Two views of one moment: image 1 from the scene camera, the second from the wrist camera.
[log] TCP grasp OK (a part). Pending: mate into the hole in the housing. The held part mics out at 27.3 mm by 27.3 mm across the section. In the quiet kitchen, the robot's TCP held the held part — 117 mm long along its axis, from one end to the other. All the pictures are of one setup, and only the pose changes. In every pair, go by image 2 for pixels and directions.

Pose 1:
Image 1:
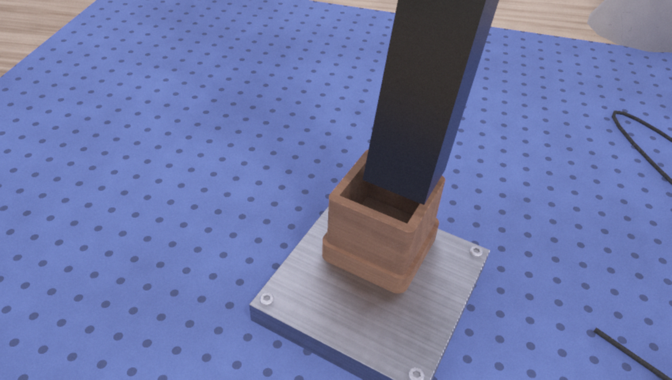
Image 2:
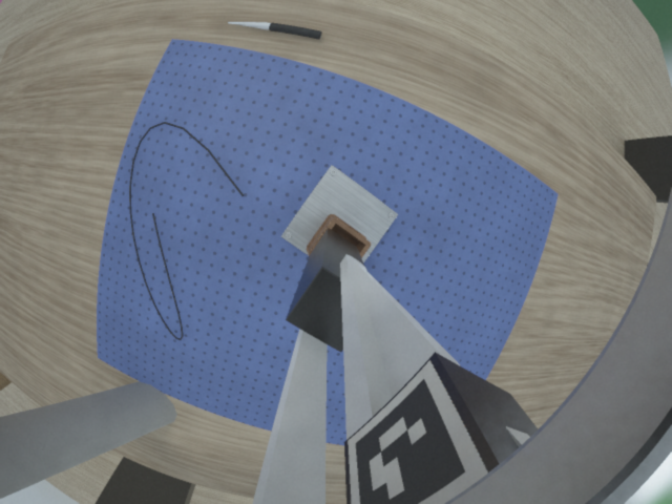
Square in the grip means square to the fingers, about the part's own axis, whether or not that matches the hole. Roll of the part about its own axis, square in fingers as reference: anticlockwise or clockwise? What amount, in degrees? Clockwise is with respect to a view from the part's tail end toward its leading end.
0°
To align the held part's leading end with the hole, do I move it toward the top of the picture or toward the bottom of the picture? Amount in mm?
Up, 0.3 mm
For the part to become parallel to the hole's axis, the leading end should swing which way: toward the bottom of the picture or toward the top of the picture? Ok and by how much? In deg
Down, 3°
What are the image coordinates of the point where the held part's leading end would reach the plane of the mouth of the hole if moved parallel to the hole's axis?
(332, 249)

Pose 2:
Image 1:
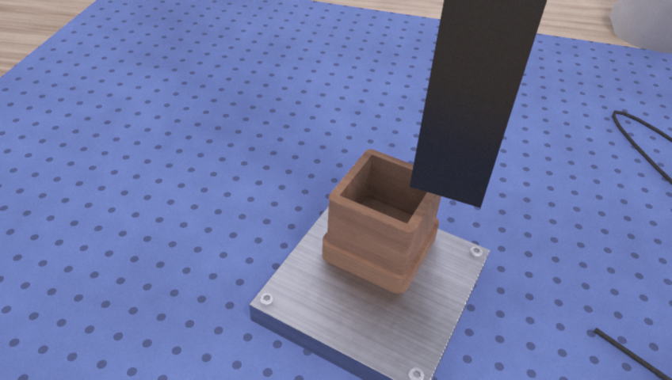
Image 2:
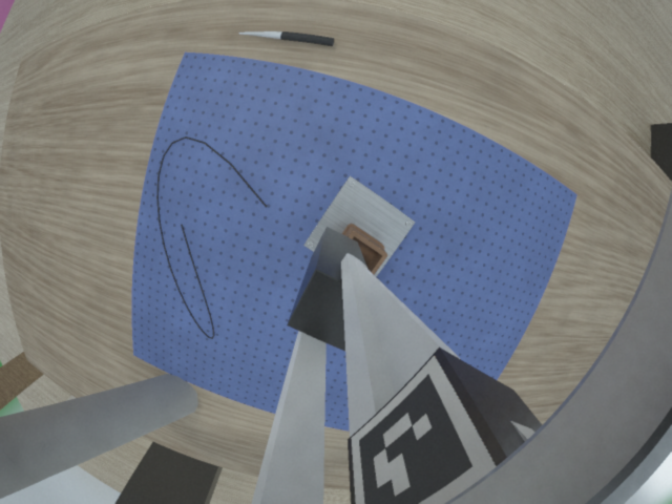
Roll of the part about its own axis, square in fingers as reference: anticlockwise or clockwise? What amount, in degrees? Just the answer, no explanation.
Anticlockwise, 7°
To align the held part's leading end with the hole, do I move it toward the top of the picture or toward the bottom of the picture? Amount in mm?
Down, 14.5 mm
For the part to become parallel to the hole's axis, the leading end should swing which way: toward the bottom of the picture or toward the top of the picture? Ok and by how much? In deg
0°
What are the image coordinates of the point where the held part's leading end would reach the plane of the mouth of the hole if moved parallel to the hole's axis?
(334, 244)
